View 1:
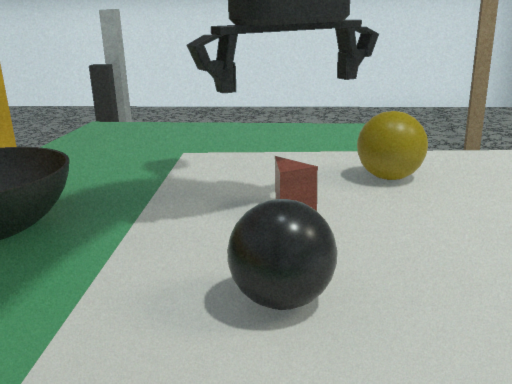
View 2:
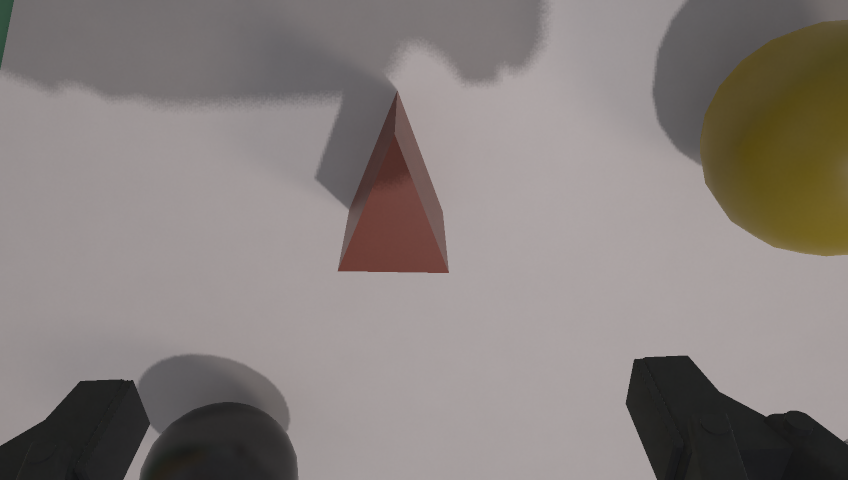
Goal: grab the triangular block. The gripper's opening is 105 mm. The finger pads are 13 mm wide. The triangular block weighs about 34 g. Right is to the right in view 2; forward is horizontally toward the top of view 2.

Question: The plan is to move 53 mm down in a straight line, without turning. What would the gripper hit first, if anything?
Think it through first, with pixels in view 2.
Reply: Path of the gripper's tip: (385, 391) to (392, 257)
Height above the table: 112 mm to 59 mm
Nothing is in the way.
Answer: Nothing
